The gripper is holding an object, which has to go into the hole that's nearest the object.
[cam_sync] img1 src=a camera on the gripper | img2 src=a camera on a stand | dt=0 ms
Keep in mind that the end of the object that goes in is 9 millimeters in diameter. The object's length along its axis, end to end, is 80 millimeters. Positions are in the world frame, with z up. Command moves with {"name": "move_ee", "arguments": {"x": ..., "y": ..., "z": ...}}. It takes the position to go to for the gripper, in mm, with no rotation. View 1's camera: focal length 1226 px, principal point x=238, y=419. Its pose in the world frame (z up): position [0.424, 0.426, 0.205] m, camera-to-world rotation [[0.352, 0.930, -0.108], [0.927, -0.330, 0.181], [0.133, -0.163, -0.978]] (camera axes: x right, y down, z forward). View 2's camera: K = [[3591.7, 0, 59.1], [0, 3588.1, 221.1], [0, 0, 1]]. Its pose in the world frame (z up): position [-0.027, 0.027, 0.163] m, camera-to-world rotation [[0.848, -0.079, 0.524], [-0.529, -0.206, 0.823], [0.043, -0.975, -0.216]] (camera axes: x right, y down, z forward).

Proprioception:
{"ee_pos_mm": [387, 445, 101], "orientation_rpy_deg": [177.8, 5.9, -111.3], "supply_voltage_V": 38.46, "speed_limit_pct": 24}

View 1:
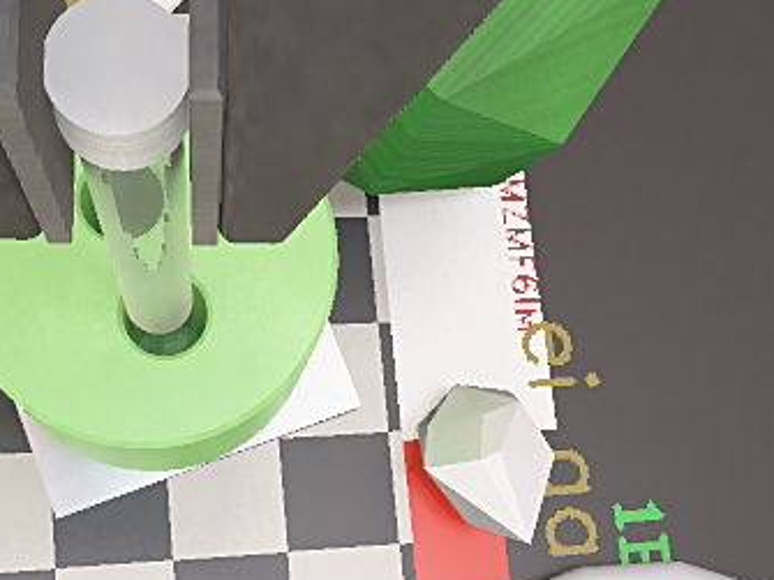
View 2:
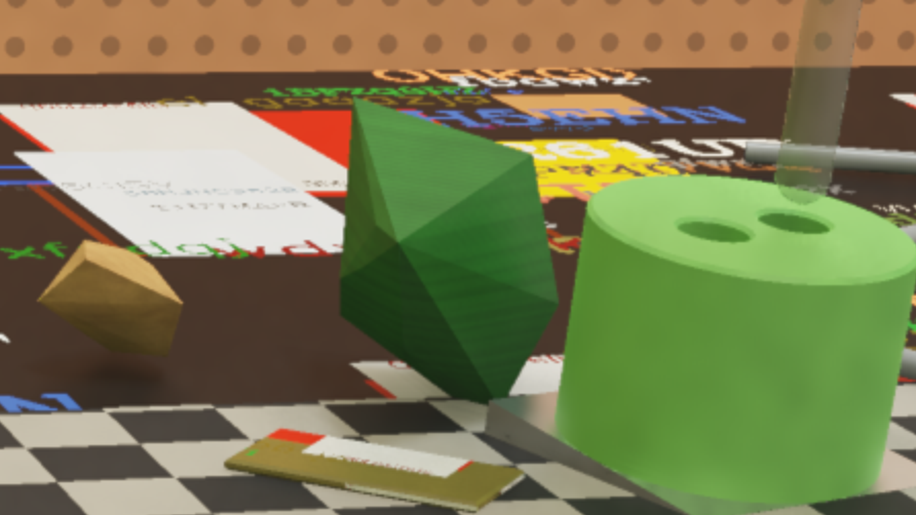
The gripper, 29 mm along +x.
{"name": "move_ee", "arguments": {"x": 416, "y": 445, "z": 101}}
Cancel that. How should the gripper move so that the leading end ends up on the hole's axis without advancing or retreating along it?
{"name": "move_ee", "arguments": {"x": 387, "y": 446, "z": 101}}
